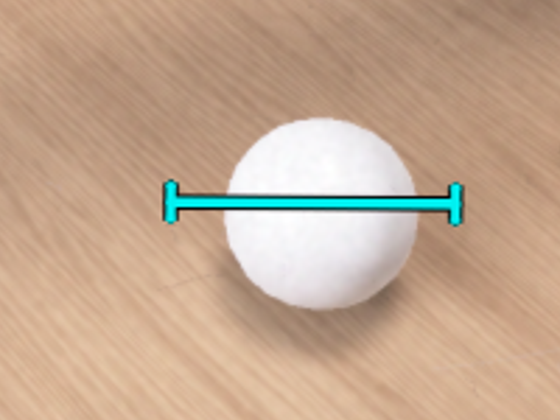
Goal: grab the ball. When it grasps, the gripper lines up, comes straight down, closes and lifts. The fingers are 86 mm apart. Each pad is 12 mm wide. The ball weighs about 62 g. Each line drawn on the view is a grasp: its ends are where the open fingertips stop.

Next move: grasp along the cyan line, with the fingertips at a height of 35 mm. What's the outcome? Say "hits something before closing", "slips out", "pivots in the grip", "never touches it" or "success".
success
